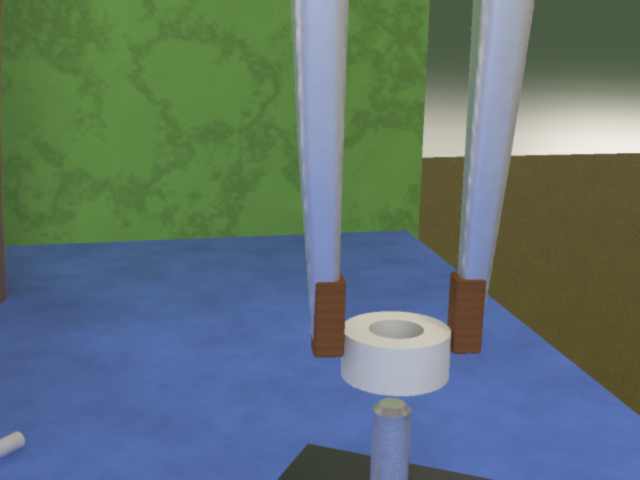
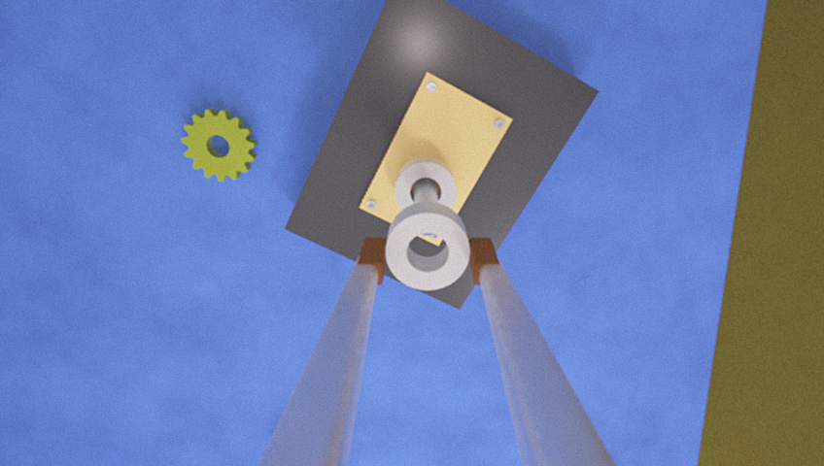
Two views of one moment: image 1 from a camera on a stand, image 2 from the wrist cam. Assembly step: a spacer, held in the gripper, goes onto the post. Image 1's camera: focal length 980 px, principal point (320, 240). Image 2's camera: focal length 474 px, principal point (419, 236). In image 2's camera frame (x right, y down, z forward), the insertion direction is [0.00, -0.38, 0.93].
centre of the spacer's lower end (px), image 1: (394, 374)
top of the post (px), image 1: (392, 403)
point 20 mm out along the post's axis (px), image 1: (394, 343)
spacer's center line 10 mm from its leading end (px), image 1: (395, 344)
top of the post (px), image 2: (427, 224)
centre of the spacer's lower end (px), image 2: (427, 238)
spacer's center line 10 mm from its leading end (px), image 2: (427, 247)
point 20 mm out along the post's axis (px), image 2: (428, 242)
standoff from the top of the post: 11 mm
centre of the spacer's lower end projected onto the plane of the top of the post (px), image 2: (426, 229)
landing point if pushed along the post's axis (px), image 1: (393, 406)
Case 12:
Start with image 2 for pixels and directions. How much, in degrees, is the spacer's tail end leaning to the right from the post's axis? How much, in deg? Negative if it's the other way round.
0
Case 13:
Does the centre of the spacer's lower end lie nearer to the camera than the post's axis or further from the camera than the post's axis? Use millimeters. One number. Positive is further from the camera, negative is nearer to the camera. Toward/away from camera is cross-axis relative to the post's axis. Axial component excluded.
2
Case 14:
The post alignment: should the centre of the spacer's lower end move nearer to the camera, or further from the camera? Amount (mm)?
nearer, 2 mm
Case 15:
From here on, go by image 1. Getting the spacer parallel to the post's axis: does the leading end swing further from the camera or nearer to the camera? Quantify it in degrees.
0°
